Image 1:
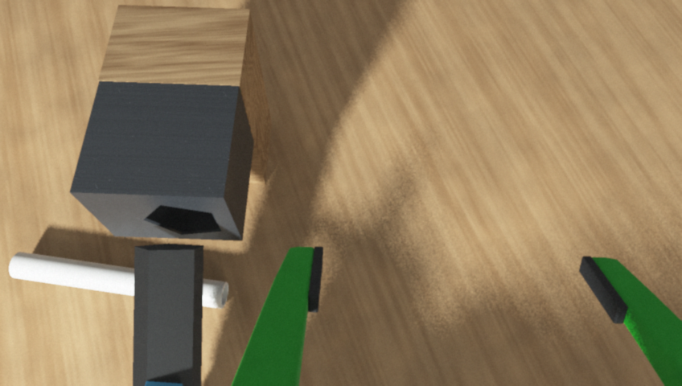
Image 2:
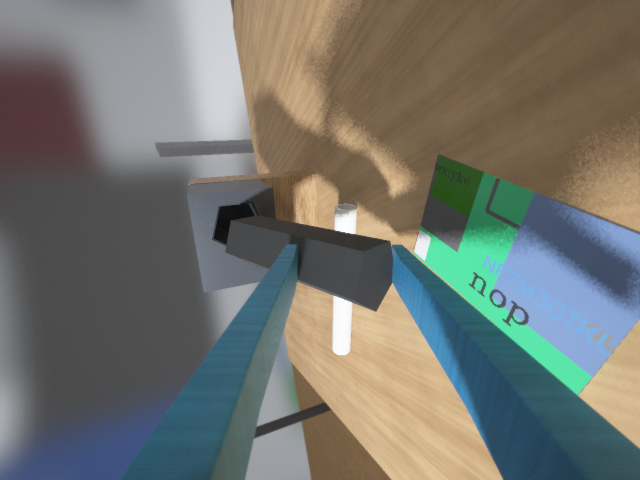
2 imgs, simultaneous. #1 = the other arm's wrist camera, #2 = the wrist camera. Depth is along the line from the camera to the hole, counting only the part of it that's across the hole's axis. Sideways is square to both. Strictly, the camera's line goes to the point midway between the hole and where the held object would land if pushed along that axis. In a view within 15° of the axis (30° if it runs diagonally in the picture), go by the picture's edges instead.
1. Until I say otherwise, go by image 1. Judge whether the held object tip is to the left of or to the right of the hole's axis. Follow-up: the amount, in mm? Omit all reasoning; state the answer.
left, 4 mm

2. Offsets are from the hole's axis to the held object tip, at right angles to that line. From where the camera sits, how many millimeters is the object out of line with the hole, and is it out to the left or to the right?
4 mm, to the left

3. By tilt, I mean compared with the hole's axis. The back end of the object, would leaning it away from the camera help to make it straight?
No

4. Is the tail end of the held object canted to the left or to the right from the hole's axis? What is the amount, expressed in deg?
right, 8°

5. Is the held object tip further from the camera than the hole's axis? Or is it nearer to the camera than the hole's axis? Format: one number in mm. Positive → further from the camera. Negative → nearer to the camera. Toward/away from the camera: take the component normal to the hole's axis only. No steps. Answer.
4

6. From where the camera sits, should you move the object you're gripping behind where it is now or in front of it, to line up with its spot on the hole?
In front
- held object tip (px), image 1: x=170, y=246
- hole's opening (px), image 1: x=184, y=221
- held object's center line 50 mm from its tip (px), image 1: x=168, y=346
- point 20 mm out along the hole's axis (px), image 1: x=177, y=259
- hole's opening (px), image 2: x=240, y=226
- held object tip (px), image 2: x=246, y=238
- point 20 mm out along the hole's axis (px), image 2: x=243, y=234
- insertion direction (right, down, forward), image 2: [-0.37, -0.26, 0.89]
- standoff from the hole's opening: 13 mm
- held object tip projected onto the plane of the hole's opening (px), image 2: x=244, y=233
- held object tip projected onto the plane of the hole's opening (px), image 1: x=174, y=222
